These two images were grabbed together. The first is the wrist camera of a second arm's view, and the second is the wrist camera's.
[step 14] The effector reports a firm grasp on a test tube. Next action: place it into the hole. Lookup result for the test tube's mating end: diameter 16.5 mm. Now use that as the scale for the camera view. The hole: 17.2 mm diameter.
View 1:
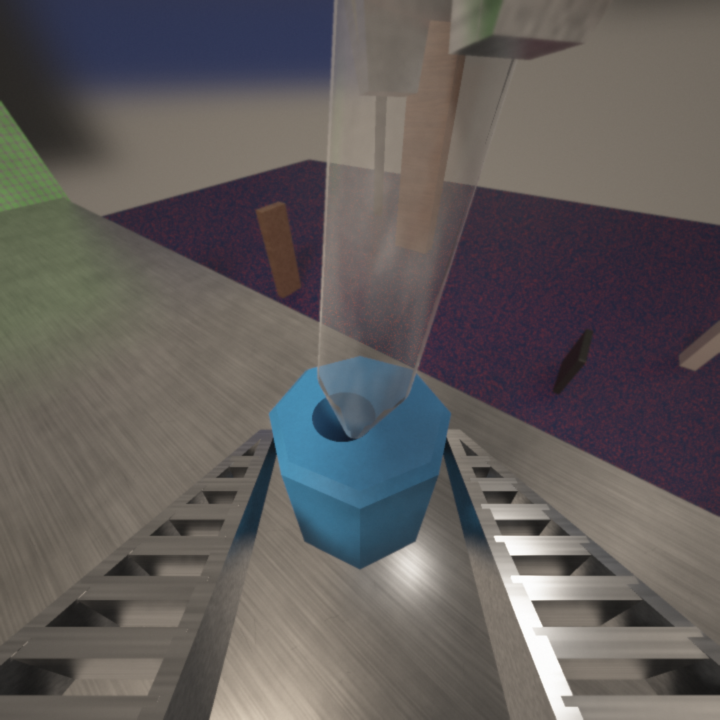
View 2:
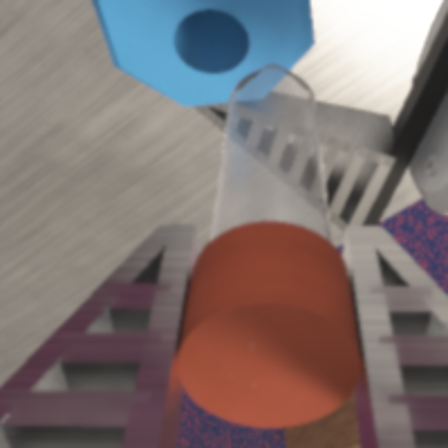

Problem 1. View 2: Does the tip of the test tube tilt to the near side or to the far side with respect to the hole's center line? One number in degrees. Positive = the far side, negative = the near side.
+7
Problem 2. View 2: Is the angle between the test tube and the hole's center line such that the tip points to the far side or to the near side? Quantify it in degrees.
7° to the far side
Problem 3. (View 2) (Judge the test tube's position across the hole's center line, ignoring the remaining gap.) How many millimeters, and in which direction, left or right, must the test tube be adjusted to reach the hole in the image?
14 mm, left
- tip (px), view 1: (354, 430)
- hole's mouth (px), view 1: (343, 415)
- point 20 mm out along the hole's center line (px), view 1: (340, 357)
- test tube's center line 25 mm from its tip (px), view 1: (373, 326)
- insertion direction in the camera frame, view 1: [0.00, 0.78, 0.63]
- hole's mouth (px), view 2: (211, 42)
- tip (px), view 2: (273, 71)
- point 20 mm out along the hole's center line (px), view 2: (202, 95)
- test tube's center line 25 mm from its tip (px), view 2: (272, 136)
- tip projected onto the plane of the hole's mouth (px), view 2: (273, 43)
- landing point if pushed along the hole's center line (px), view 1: (355, 460)
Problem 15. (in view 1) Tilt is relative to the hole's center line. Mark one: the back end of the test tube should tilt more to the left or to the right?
left
